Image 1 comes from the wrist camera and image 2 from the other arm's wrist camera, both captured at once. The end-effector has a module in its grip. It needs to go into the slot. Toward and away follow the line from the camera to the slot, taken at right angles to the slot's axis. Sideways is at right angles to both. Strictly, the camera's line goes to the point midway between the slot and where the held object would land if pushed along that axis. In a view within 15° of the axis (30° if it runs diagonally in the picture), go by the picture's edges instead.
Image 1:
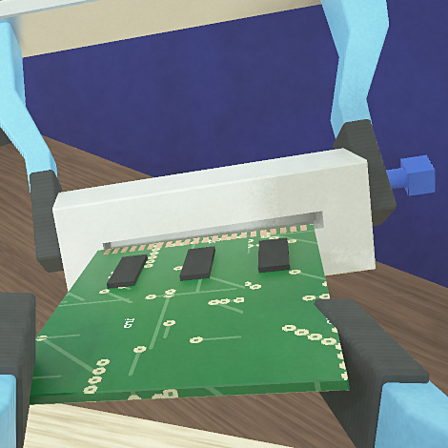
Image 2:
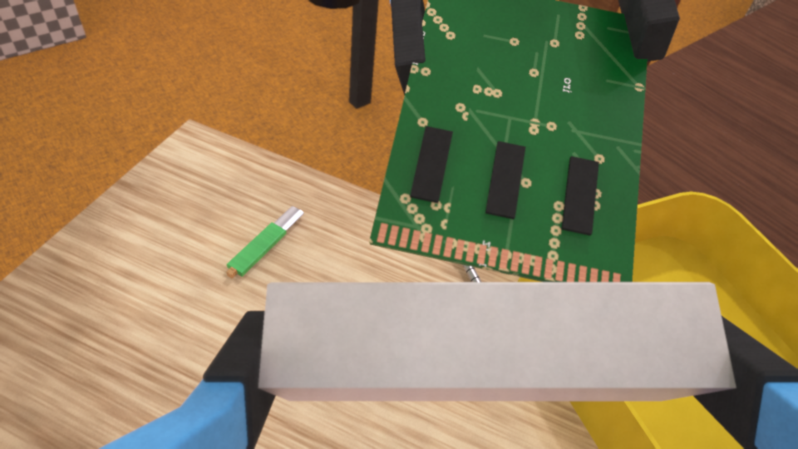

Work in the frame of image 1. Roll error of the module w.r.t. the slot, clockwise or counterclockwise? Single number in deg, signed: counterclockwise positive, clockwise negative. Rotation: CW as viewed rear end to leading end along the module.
+2.5
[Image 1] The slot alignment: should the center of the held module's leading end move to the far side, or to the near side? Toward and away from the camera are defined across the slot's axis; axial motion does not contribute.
far side
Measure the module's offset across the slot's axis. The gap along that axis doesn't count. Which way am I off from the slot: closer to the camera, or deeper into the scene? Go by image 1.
Closer to the camera.
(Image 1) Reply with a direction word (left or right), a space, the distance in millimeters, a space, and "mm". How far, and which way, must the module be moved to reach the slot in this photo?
right 2.7 mm
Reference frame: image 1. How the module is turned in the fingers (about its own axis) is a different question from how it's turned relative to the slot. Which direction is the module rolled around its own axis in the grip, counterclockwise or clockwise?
counterclockwise
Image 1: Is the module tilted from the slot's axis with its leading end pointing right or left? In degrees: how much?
11.5 deg right
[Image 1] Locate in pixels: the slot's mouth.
[211, 235]
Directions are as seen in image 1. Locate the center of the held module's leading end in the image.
[200, 240]
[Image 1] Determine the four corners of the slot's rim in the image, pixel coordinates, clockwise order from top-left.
[102, 243], [322, 210], [324, 227], [105, 259]
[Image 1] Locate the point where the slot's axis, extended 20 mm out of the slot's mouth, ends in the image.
[225, 266]
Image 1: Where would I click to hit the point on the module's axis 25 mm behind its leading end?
[187, 285]
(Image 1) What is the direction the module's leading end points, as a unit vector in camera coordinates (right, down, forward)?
[0.27, -0.25, 0.93]
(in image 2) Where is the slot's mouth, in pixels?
[482, 299]
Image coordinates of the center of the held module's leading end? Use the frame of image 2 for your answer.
[498, 271]
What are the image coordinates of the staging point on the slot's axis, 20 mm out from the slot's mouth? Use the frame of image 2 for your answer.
[476, 195]
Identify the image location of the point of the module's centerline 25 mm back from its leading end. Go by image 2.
[517, 148]
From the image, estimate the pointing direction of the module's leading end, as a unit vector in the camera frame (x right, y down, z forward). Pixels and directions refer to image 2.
[-0.21, 0.91, -0.35]
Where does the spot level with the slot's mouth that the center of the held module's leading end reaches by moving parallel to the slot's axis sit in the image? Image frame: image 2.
[499, 298]
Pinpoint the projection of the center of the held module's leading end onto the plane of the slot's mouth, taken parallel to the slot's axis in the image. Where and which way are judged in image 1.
[198, 234]
